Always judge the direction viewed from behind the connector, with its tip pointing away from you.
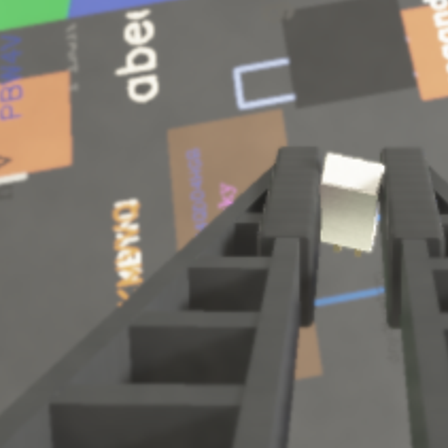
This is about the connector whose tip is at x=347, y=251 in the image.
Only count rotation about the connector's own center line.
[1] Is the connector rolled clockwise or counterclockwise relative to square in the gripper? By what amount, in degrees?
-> 12° clockwise

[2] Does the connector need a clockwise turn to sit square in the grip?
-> No
